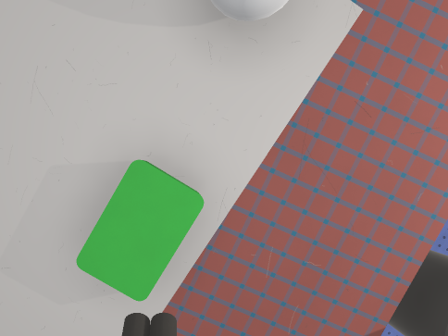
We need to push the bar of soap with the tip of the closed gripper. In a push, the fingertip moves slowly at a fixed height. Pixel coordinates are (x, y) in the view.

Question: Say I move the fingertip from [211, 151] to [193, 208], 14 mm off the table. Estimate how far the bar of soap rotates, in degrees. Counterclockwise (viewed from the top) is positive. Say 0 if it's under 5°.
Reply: -19
